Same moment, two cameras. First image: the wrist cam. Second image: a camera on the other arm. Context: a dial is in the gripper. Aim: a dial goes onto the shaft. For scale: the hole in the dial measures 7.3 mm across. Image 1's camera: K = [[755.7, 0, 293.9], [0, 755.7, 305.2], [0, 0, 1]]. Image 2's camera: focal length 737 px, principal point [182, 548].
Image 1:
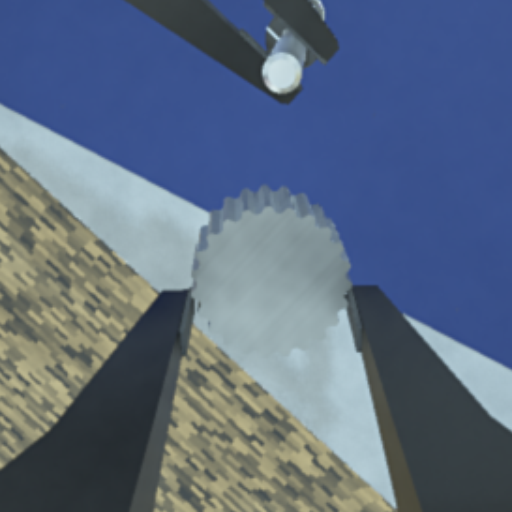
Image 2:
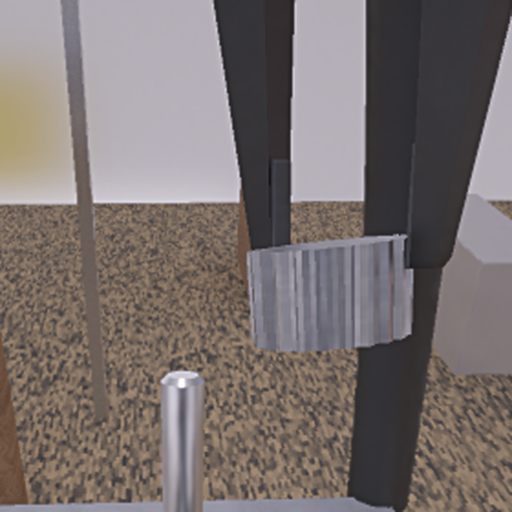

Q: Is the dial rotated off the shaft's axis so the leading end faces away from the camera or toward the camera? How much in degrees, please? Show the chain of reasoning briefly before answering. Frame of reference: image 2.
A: If it were straight, the dial would be seen about 79° from end-on
It's seen about 81° from end-on
Its rear end leans 81 - 79 = 2° away from the camera, so its leading end points toward the camera
Answer: Toward, 2°
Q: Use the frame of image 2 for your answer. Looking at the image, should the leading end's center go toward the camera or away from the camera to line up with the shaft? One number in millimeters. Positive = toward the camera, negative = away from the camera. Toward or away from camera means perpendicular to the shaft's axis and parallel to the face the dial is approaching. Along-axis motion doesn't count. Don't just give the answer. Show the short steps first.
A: Leading end at [330, 337], shaft at [182, 374]
Gap along the axis ≈ 1.7 mm
Pushed straight on, it lands at [329, 346]
Its miss has a component of 31.7 px away from the camera
Scale that way ≈ 1.32 px/mm
Offset = 31.7 / 1.32 = 24.0 mm
Answer: 24.0
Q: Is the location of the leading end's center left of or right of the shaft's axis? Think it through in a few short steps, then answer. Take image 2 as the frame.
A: Leading end at [330, 337], shaft at [182, 374]
Gap along the axis ≈ 1.7 mm
Pushed straight on, it lands at [329, 346]
Its miss has a component of 144.3 px right
Scale that way ≈ 5.89 px/mm
Offset = 144.3 / 5.89 = 24.5 mm
Answer: Right
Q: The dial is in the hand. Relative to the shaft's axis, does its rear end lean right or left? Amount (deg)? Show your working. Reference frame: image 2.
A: Leading end at [330, 337]
10 mm back along its center line: [329, 279]
If it were straight, that would be at [335, 279]
The difference has a component of 6.1 px left
At about 5.74 px/mm, that's 6.1 / 5.74 = 1.1 mm
Its rear end leans asin(1.1 / 10) = 6° that way, so its leading end points right
Answer: Left, 6°
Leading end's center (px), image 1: [268, 256]
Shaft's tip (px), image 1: [281, 73]
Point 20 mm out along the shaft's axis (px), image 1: [275, 91]
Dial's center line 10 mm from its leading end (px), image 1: [270, 274]
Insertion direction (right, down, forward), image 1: [0.04, -0.41, 0.91]
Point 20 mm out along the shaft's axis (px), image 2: [182, 237]
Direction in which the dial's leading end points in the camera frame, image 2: [0.10, 0.91, 0.40]
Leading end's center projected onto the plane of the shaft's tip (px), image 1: [268, 253]
